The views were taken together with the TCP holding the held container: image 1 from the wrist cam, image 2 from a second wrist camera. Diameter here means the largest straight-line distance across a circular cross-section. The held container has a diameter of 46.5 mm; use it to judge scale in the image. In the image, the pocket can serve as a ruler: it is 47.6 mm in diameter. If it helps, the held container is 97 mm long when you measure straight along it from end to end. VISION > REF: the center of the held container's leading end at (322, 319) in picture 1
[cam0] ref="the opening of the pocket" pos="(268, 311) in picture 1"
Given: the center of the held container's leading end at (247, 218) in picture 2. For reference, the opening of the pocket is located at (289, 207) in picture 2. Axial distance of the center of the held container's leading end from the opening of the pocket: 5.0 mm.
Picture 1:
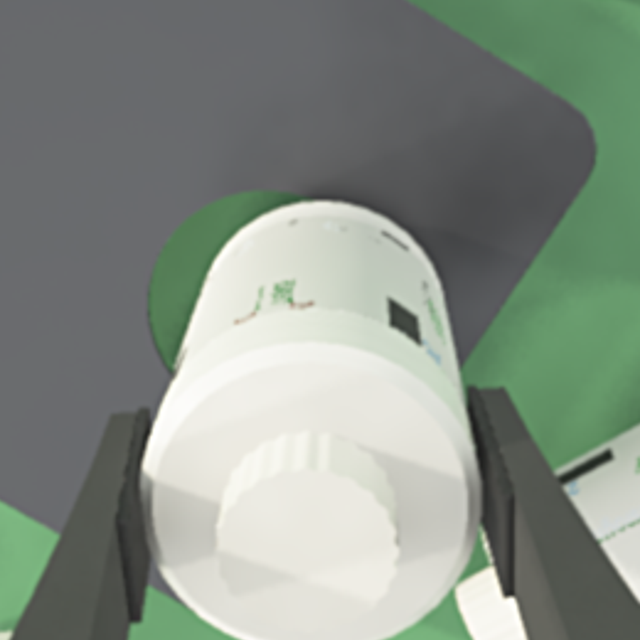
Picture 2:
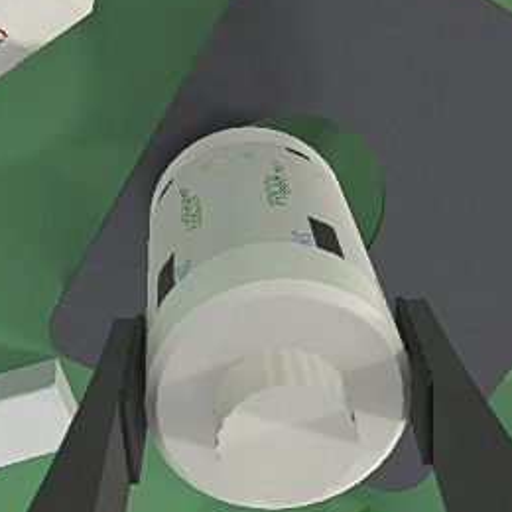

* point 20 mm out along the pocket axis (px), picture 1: (256, 341)
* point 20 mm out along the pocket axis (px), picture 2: (302, 242)
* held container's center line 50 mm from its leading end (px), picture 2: (264, 313)
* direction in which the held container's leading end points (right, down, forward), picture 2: [-0.08, -0.46, 0.88]
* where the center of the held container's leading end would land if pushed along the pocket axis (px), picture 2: (245, 210)
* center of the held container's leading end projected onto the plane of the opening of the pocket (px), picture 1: (324, 312)

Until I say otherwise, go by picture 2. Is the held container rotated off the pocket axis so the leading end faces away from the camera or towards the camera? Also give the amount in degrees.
away, 3°

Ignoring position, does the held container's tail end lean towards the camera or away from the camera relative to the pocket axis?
towards

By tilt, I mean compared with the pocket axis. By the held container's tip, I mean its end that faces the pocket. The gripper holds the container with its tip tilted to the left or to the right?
The tip is tilted to the right.

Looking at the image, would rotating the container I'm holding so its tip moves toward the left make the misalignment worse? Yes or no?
No

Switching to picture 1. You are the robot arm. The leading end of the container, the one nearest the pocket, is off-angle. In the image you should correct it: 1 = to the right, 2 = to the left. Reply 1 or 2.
1

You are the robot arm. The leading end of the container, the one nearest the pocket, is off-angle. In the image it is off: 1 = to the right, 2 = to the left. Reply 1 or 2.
2

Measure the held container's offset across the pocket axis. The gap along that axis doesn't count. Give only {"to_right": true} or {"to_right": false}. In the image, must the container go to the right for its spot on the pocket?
{"to_right": false}

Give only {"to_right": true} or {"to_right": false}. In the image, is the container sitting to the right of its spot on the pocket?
{"to_right": true}
